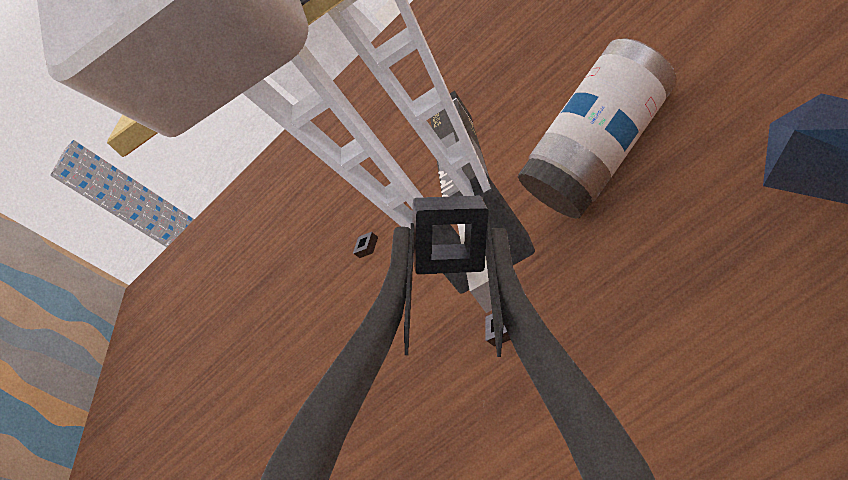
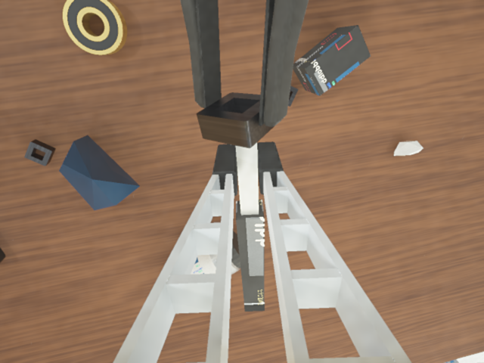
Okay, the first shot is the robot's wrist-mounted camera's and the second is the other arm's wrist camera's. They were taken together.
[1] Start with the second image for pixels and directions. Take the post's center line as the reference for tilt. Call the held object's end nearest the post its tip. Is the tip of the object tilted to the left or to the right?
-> The tip is tilted to the right.

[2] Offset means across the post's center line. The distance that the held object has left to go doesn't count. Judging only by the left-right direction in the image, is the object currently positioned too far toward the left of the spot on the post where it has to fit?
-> Yes

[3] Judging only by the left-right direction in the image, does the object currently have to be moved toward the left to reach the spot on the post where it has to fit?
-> No

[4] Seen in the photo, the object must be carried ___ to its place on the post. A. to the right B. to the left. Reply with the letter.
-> A

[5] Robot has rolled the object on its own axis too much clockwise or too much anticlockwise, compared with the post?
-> clockwise

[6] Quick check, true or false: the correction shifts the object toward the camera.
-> False
